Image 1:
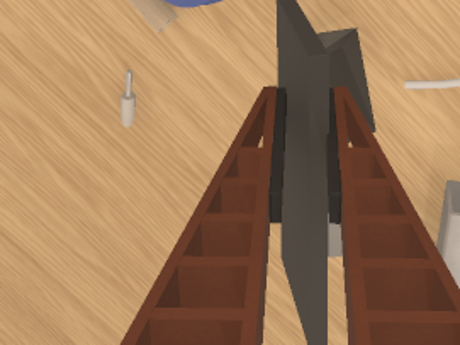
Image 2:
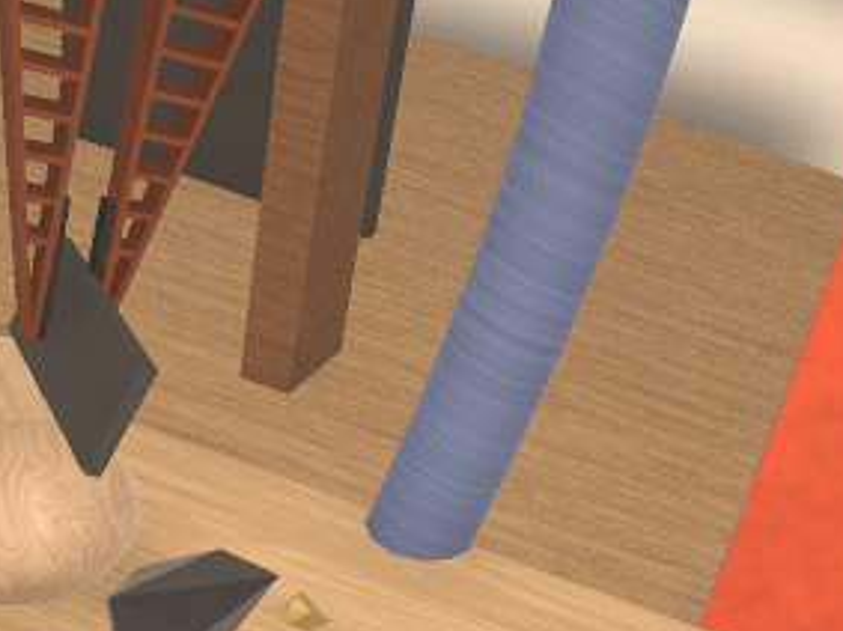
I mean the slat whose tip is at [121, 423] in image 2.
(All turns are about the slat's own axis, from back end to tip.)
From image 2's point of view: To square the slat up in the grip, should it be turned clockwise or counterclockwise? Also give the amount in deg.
15 degrees counterclockwise
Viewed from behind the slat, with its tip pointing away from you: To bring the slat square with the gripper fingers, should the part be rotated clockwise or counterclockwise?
clockwise
